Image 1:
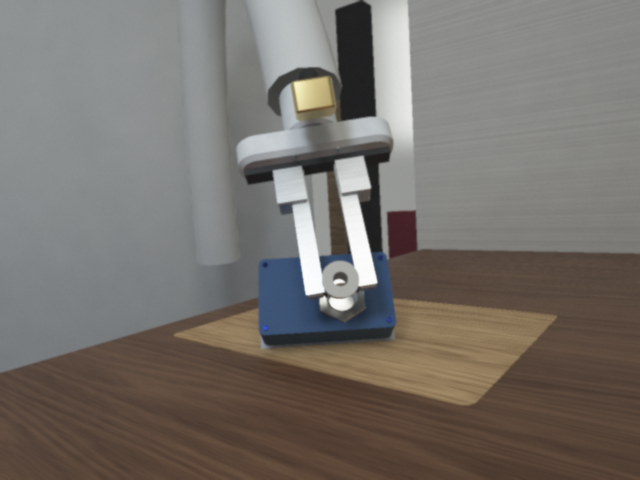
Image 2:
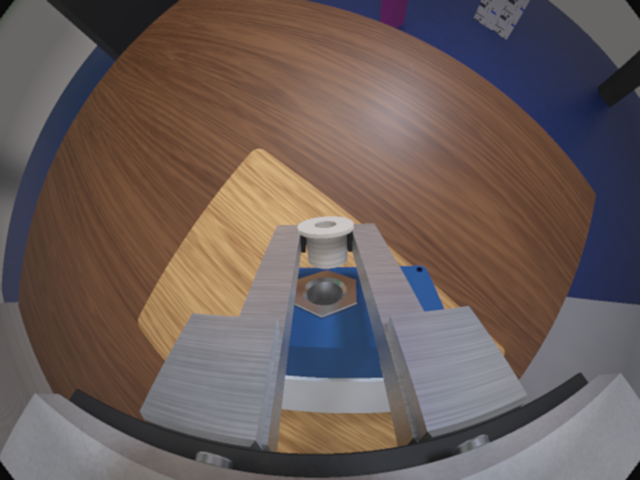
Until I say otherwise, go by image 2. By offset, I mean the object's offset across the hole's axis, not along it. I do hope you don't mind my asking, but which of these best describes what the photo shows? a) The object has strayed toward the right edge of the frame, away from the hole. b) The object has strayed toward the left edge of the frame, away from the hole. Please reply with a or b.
a
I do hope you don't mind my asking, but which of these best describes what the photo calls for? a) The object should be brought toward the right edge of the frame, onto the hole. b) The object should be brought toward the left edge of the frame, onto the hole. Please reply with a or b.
b
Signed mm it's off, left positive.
-2.7 mm
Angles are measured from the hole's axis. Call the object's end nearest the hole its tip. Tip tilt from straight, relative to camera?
6° toward the camera.
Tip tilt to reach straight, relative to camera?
6° away from the camera.
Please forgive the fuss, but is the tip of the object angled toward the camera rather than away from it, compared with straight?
Yes
